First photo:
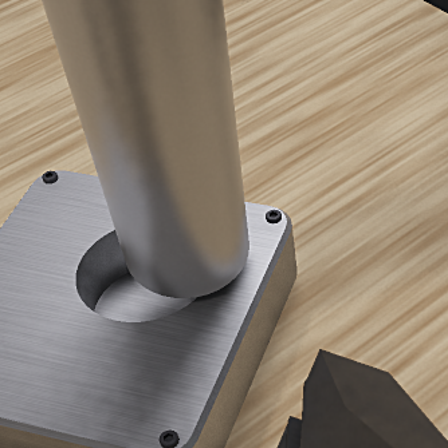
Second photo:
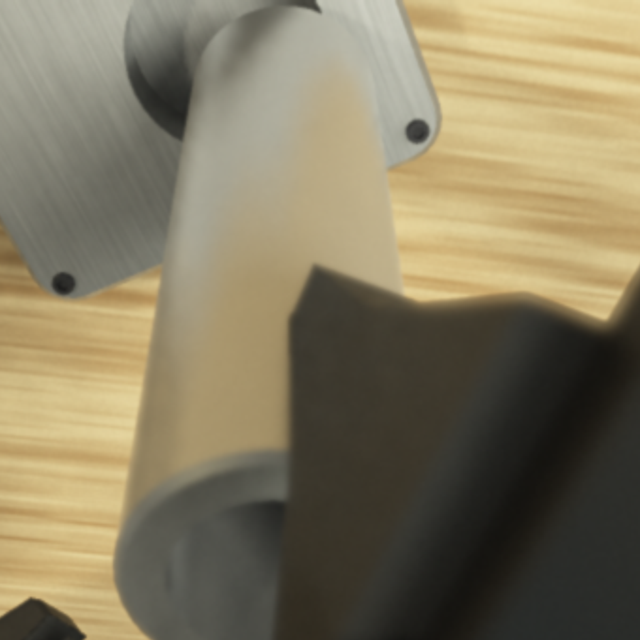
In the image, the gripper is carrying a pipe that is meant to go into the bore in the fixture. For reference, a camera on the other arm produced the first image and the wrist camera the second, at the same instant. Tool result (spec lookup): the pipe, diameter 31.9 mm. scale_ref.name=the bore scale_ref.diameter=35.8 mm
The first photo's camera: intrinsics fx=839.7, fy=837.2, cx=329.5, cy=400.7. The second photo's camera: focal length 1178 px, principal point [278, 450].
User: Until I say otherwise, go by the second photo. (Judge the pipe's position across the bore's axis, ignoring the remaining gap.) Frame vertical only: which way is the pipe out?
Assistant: Toward the bottom

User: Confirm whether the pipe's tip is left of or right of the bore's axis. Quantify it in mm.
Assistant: right, 9.9 mm

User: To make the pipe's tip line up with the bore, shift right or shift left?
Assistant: left

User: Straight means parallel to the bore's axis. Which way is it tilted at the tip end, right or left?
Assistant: right

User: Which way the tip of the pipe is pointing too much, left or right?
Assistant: It points too much to the right.

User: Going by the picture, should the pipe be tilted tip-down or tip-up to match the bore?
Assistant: tip-down

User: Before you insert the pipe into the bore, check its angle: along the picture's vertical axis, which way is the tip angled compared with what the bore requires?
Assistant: Up
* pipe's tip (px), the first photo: [187, 247]
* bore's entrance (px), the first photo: [144, 269]
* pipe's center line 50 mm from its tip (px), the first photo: [154, 91]
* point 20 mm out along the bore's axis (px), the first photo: [125, 211]
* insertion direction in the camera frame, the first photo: [0.04, 0.56, 0.82]
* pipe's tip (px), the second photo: [283, 98]
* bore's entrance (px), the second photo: [226, 52]
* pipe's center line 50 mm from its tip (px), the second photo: [281, 236]
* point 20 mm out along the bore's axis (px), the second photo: [225, 84]
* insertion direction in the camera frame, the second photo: [-0.03, -0.54, 0.84]
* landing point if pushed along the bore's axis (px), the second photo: [282, 91]
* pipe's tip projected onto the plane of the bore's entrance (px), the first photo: [190, 258]
